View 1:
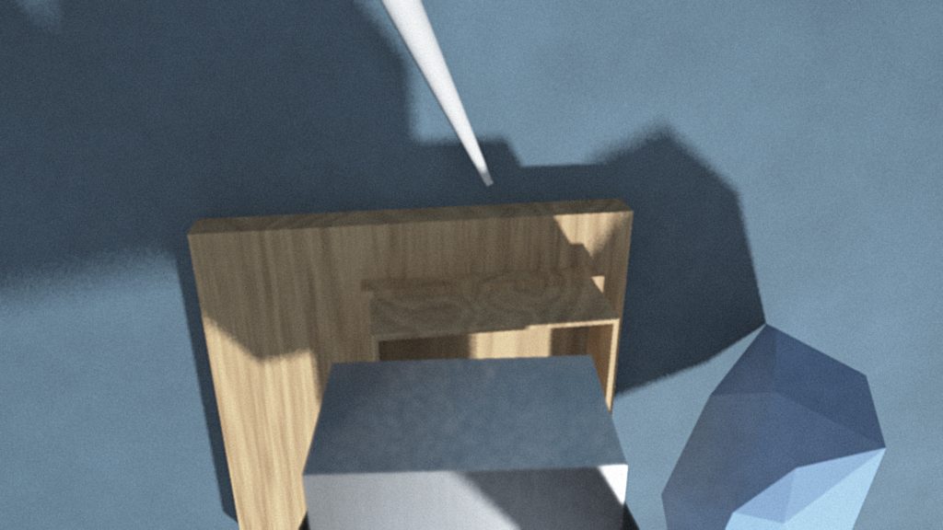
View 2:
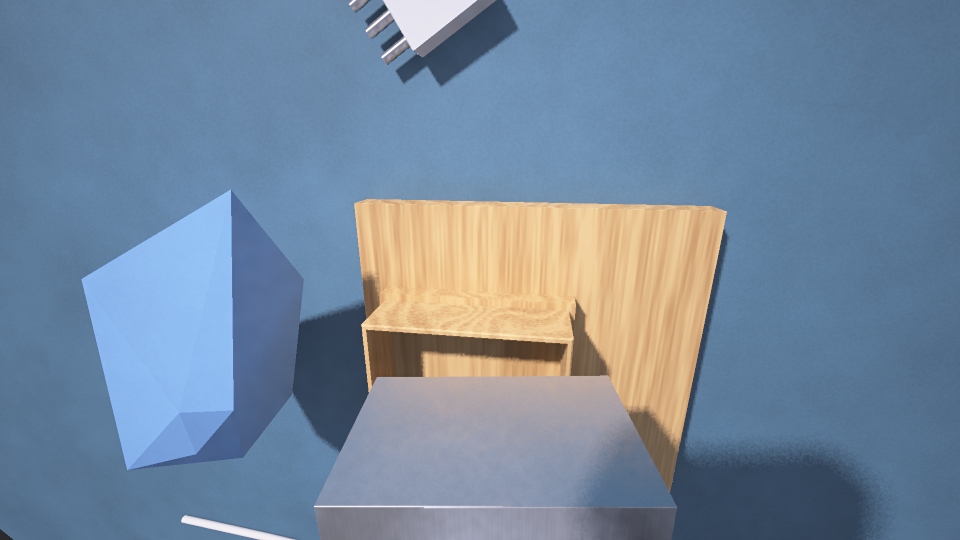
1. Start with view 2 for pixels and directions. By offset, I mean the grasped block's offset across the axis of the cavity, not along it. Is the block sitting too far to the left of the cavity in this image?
No
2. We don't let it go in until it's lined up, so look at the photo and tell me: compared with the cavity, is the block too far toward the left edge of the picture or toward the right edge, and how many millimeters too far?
Toward the right edge, 10.0 mm
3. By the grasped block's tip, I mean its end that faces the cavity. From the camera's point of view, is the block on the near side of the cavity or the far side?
The far side.
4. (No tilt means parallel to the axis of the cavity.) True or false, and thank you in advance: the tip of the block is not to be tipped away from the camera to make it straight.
True
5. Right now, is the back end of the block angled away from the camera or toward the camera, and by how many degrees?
Toward the camera, 2 degrees
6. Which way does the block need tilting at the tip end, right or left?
Right
